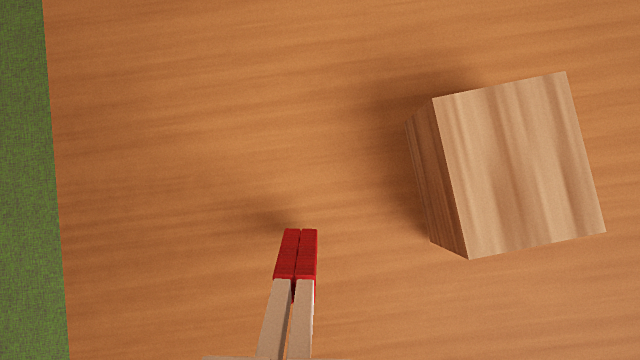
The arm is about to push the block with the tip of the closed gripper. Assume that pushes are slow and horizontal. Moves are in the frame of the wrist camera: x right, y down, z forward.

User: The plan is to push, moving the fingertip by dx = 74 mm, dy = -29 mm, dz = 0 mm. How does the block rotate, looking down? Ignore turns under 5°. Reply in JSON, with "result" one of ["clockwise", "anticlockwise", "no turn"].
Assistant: {"result": "no turn"}

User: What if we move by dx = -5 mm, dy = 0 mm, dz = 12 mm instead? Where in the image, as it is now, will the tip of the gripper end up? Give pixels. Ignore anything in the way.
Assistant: (292, 235)
